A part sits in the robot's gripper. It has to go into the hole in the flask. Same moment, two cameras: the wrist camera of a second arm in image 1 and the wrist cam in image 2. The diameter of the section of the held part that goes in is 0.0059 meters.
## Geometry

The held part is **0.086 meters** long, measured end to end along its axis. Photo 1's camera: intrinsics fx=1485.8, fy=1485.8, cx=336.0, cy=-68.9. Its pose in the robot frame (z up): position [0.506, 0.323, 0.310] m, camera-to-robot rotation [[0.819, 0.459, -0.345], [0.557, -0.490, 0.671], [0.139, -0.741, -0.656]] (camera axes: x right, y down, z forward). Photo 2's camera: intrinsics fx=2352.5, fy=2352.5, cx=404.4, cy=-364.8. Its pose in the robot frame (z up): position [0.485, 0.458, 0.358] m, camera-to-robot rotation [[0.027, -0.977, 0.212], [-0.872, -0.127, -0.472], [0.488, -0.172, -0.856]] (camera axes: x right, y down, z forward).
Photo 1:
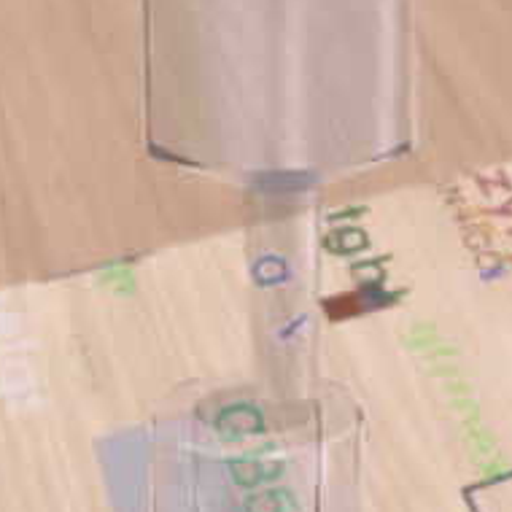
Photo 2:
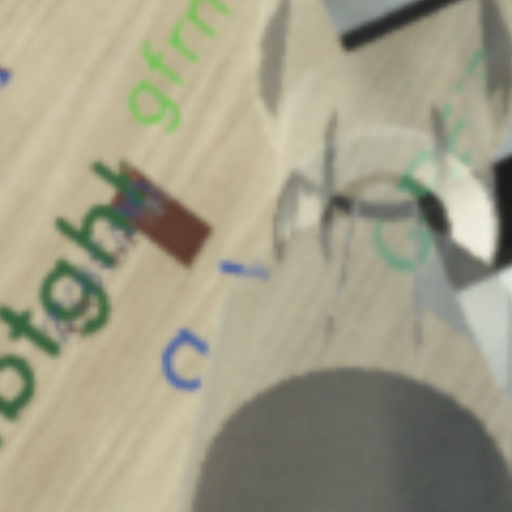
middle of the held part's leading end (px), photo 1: x=285, y=390
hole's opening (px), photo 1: x=257, y=407
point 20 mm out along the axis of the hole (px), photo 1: x=257, y=142
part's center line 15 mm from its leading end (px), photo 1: x=281, y=187
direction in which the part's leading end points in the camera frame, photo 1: [0.02, 1.00, 0.03]
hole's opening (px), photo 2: x=385, y=234
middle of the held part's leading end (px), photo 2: x=385, y=214
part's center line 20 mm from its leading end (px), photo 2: x=368, y=379
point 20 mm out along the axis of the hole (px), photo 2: x=384, y=386
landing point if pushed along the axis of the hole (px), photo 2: x=385, y=203
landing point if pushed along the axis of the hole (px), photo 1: x=285, y=412

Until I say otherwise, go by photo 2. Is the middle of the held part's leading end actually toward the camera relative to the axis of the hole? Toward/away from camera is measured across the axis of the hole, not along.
yes

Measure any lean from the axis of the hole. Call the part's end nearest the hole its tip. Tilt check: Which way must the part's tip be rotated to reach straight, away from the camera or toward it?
The tip must be rotated 2.4° away from the camera.

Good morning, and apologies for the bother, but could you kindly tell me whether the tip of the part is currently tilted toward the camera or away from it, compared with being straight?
Toward

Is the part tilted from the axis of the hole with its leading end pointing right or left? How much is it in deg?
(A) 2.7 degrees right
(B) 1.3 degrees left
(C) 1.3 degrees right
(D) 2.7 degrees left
A

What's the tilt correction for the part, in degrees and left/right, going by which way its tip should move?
2.7° left
